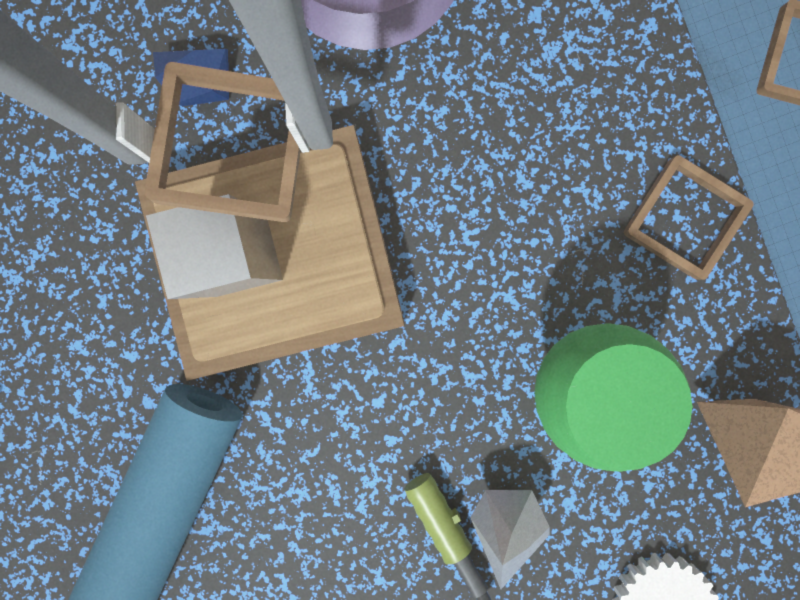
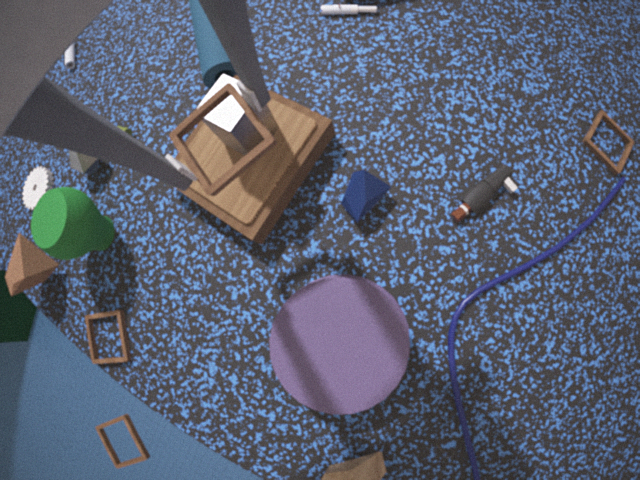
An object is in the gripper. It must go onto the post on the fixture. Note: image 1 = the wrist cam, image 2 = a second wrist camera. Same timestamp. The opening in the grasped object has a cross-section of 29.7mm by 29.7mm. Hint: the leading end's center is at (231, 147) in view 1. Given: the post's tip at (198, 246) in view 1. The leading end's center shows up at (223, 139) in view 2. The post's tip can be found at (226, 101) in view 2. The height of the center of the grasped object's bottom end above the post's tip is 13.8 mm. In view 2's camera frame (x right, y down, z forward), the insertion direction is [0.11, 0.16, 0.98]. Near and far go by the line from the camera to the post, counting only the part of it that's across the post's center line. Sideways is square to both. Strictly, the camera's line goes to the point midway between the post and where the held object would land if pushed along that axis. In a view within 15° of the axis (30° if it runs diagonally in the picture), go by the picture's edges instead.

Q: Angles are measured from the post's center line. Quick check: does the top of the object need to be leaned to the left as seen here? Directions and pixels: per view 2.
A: No.
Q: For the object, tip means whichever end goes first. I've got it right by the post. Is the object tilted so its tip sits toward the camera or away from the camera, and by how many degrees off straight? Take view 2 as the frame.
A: Tip away from the camera, 6.1°
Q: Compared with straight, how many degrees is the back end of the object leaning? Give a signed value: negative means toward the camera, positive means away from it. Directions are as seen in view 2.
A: -6.1°
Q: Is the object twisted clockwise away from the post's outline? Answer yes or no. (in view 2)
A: Yes
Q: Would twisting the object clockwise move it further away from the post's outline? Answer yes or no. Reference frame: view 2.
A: Yes
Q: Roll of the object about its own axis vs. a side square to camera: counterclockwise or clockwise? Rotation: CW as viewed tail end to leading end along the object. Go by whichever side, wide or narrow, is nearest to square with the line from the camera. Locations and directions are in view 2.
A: clockwise
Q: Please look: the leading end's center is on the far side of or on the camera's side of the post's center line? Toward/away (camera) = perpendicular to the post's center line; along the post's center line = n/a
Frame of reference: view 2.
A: camera's side
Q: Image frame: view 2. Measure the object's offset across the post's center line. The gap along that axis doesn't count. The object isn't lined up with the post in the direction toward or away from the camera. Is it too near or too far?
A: Too near
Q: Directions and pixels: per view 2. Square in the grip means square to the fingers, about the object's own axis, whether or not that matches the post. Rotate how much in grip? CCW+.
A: +11.1°
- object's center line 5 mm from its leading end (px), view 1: (227, 140)
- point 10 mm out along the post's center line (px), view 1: (184, 244)
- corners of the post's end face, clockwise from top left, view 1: (145, 215), (228, 194), (250, 278), (167, 299)
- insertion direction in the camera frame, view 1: [0.02, -0.02, 1.00]
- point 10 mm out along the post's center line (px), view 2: (218, 91)
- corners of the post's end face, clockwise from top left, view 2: (223, 74), (259, 90), (229, 131), (194, 112)
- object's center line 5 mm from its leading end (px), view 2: (218, 136)
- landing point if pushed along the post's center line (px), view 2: (234, 151)
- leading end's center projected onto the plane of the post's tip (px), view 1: (246, 159)
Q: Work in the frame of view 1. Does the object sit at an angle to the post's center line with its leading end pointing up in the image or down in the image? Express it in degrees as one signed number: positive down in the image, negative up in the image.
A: +8.0
